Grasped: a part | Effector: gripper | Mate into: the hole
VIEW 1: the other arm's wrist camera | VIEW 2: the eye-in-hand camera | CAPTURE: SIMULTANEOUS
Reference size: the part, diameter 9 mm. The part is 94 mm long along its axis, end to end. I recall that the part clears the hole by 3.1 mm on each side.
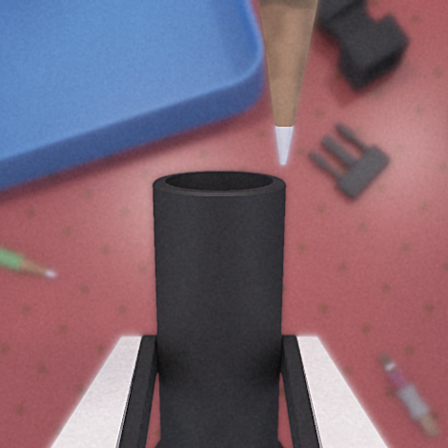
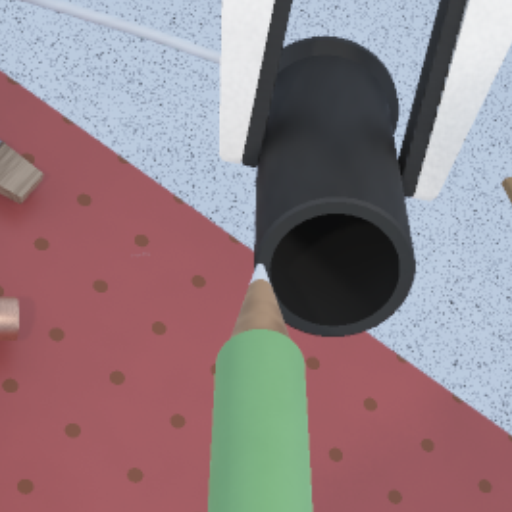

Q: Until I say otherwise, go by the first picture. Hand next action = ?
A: Swing the part's back end 2.8 degrees further from the camera, pivoting on its leading end. Move the part 0.9 cm to the left. Then slide it straight in.
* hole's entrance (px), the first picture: (219, 180)
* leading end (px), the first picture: (282, 164)
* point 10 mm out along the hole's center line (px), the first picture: (219, 107)
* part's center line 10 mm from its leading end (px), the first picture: (285, 90)
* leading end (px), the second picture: (260, 267)
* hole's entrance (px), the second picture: (334, 271)
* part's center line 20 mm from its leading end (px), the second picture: (260, 359)
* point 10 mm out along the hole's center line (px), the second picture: (338, 317)
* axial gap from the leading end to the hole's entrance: 0.2 cm
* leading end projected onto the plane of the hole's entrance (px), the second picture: (260, 257)
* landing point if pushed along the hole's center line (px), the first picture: (282, 180)

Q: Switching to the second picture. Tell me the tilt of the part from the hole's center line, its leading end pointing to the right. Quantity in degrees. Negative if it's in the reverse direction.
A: -0.7
